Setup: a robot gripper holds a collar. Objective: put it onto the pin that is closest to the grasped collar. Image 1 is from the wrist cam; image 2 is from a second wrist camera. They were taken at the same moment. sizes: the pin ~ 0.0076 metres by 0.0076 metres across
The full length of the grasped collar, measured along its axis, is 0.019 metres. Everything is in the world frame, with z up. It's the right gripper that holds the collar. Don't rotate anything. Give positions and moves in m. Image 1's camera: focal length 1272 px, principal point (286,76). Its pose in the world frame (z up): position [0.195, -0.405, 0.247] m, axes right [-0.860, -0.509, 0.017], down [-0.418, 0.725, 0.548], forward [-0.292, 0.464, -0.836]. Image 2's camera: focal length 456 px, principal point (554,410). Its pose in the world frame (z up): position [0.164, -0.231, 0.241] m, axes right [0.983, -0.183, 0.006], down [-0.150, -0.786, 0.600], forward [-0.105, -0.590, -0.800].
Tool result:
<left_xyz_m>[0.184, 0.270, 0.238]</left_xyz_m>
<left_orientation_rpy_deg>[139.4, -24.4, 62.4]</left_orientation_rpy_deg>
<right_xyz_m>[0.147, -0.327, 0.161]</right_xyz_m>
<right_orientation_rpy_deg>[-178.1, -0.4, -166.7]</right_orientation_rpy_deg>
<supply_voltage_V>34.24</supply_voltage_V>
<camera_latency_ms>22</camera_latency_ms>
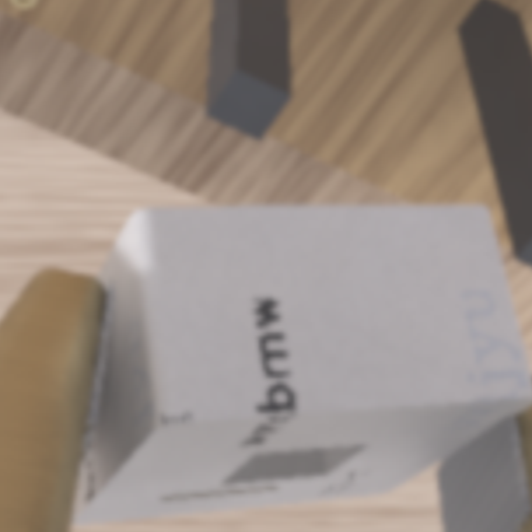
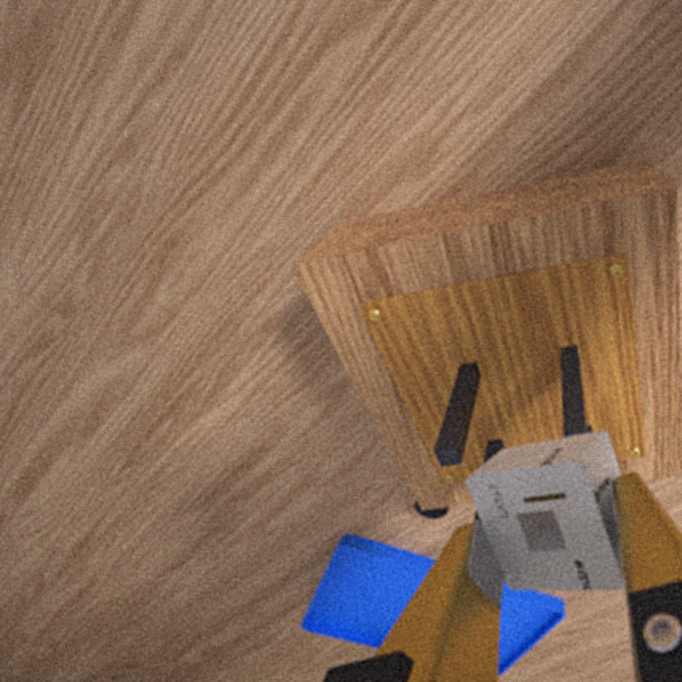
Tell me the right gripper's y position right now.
-0.327
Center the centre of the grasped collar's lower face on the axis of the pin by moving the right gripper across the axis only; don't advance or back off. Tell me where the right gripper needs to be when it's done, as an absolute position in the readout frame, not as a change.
[0.150, -0.329, 0.161]
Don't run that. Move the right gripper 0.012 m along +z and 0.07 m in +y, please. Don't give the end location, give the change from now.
[0.000, 0.070, 0.012]
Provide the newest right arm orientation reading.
[-178.1, -0.4, -166.7]
